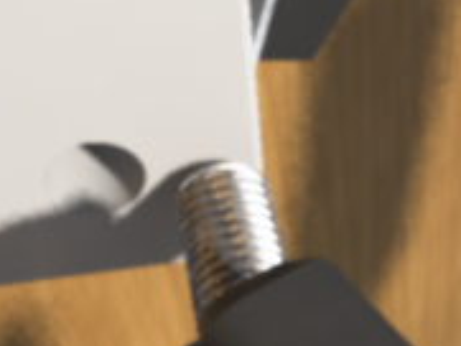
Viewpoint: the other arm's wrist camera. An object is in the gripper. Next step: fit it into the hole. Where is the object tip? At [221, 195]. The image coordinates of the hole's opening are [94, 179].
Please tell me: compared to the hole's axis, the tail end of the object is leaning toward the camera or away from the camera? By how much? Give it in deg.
Toward, 2.8 degrees

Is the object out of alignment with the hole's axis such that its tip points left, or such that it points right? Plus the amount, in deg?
Left, 4.9 degrees

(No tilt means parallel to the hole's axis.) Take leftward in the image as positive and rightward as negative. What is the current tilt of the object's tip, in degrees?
4.9°

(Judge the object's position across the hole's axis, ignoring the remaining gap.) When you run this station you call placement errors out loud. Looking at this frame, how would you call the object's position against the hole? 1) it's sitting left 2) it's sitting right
2

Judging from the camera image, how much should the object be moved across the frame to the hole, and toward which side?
10.7 mm toward the left
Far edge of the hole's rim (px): [98, 214]
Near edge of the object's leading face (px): [221, 162]
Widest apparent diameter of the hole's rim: 104 px
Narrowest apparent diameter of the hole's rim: 72 px
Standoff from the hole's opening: 2.0 mm
